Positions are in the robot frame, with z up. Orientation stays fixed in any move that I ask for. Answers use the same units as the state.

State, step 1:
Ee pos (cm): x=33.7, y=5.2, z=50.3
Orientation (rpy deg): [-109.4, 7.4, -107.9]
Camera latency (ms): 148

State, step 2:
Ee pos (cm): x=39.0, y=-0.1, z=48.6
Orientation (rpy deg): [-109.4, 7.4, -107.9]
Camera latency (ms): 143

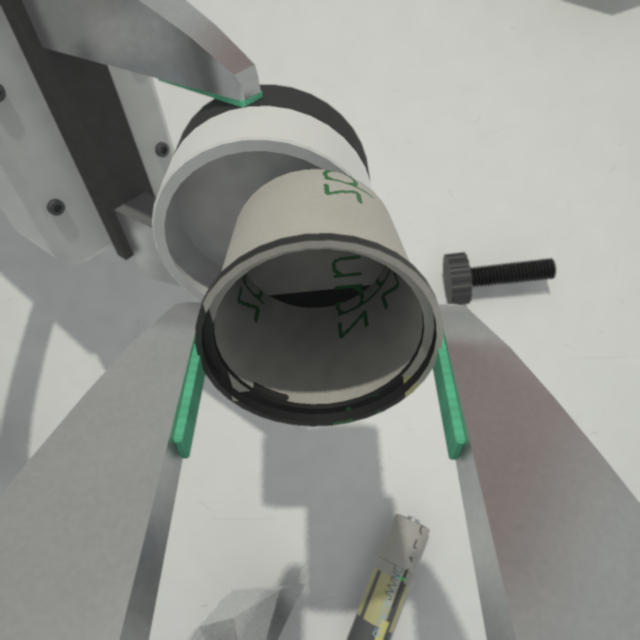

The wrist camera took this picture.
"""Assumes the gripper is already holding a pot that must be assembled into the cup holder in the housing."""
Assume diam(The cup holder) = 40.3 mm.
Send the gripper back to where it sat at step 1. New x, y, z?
x=33.7, y=5.2, z=50.3
